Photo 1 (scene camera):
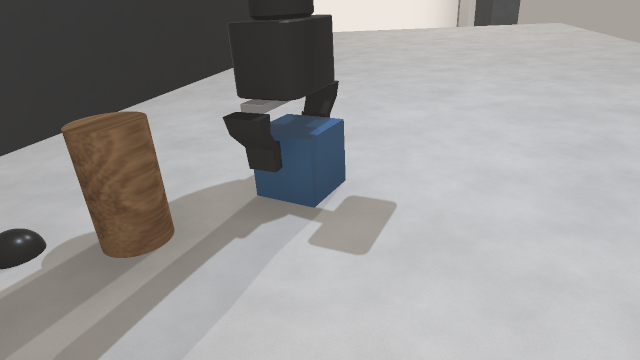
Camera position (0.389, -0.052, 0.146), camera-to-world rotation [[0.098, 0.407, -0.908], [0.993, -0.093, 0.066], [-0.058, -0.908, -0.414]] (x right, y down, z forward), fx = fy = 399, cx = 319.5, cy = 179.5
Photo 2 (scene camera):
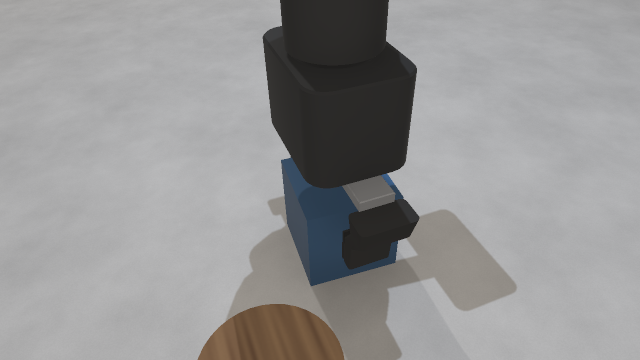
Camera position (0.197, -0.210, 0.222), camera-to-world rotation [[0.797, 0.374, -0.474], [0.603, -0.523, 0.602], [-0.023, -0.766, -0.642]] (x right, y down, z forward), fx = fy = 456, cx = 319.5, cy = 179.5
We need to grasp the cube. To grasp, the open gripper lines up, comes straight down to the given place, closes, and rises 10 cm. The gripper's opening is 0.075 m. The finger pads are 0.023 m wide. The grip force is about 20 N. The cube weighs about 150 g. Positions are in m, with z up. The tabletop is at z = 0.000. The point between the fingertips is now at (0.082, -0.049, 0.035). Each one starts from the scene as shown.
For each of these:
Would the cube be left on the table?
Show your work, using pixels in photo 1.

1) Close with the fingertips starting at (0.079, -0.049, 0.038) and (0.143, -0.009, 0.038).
Open fingertips: (294, 144) and (356, 169)
Their height above the table: 0.038 m
Way in: a finger hits the cube at (279, 127).
Answer: Yes.

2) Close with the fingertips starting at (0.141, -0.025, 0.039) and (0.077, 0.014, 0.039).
Open fingertips: (332, 170) and (369, 136)
Their height above the table: 0.039 m
Way in: clear.
Between the pads: nothing. They close 0.007 m to the side of it.
Answer: Yes.

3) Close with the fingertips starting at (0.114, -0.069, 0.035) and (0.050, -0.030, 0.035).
Open fingertips: (269, 165) and (314, 134)
Their height above the table: 0.035 m
Way in: clear.
The fingers overlap it by 0.019 m from their tips.
Width at the pads: 0.055 m
Once gripped, the pads press on it head-on.
Weight: about 150 g
Center of mass: (300, 157), 0.004 m horizontally from the middle of where it's gripped
The pads can hold that.
Answer: No.

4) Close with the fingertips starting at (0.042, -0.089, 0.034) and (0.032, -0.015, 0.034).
Open fingertips: (248, 139) and (329, 129)
Their height above the table: 0.034 m
Way in: clear.
The fingers overlap it by 0.021 m from their tips.
They meet a corner or a slope.
That's too steep for friction to hold.
Answer: Yes.

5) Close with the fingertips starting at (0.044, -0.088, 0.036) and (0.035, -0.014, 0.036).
Open fingertips: (249, 138) and (330, 128)
Their height above the table: 0.036 m
Way in: clear.
The fingers overlap it by 0.019 m from their tips.
They meet a corner or a slope.
That's too steep for friction to hold.
Answer: Yes.

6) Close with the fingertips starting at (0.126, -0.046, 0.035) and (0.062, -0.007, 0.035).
Open fingertips: (300, 169) and (341, 136)
Their height above the table: 0.035 m
Way in: clear.
The fingers overlap it by 0.019 m from their tips.
Width at the pads: 0.055 m
Once gripped, the pads press on it head-on.
Weight: about 150 g
Center of mass: (300, 157), 0.022 m horizontally from the middle of where it's gripped
The pads can hold that.
Answer: No.

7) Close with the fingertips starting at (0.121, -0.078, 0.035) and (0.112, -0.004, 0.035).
Open fingertips: (255, 171) and (355, 157)
Their height above the table: 0.035 m
Way in: clear.
The fingers overlap it by 0.020 m from their tips.
They meet a corner or a slope.
That's too steep for friction to hold.
Answer: Yes.

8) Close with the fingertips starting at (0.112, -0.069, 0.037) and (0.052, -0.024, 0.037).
Open fingertips: (268, 162) and (320, 133)
Their height above the table: 0.037 m
Way in: clear.
The fingers overlap it by 0.017 m from their tips.
Width at the pads: 0.055 m
Once gripped, the pads press on it head-on.
Weight: about 150 g
Center of mass: (300, 157), 0.001 m horizontally from the middle of where it's gripped
The pads can hold that.
Answer: No.
